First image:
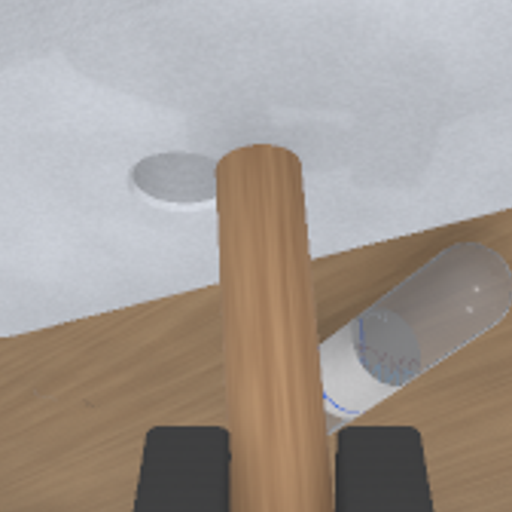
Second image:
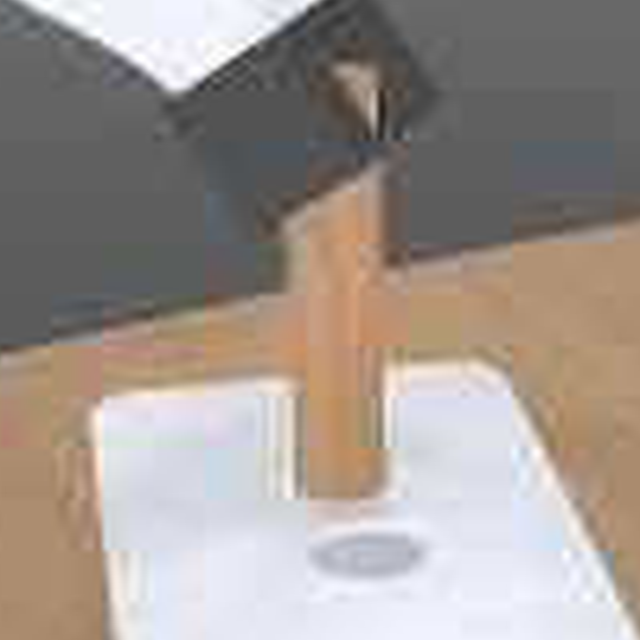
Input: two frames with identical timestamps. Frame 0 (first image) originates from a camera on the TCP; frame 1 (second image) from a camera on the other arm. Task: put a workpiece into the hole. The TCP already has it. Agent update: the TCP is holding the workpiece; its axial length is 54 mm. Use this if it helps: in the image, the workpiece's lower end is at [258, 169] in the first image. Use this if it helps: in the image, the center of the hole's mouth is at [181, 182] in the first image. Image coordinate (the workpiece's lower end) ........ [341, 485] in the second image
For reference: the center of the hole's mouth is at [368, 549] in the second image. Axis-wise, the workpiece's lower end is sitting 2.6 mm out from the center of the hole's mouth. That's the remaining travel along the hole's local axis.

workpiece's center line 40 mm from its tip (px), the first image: [279, 464]
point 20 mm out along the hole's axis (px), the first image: [171, 314]
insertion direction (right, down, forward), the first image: [0.01, -0.77, 0.64]
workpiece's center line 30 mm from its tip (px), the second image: [334, 261]
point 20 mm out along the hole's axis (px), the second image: [363, 403]
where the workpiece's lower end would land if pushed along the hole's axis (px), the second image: [341, 503]
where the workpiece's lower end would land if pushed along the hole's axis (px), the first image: [258, 153]
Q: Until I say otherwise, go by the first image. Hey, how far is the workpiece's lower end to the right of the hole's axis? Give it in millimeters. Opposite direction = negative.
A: 10
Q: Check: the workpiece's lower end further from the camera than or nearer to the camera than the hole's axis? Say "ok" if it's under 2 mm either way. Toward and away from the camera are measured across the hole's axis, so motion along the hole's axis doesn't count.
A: nearer
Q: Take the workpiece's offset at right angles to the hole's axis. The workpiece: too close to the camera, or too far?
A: Too close
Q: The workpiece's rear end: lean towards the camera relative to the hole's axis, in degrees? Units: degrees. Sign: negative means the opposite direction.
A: 1
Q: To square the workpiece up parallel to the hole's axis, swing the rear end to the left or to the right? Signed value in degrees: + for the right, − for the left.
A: -5
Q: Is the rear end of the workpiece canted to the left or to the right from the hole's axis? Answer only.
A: right
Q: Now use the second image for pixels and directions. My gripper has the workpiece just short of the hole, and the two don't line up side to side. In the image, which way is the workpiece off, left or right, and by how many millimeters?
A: Left, 3 mm
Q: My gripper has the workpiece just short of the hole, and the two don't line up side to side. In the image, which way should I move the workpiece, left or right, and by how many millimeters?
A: Right, 3 mm
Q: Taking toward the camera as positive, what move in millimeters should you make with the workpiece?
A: 13 mm
